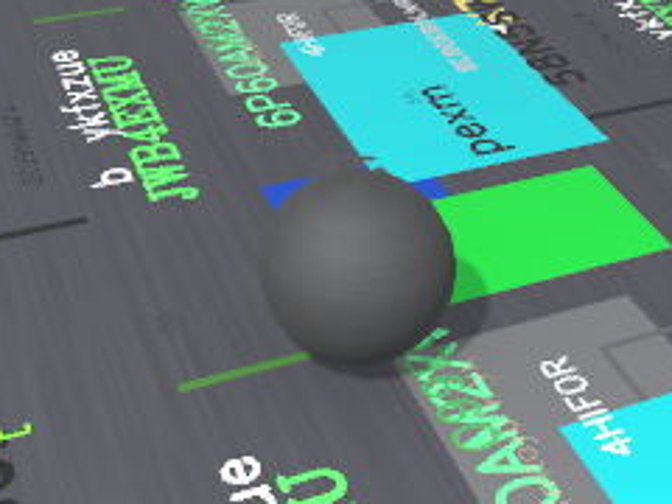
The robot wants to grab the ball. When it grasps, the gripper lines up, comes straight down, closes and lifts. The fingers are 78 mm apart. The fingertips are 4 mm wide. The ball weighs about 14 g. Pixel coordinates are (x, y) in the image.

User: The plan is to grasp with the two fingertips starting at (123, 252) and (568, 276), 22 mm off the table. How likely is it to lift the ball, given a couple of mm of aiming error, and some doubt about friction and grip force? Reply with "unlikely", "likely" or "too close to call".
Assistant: too close to call
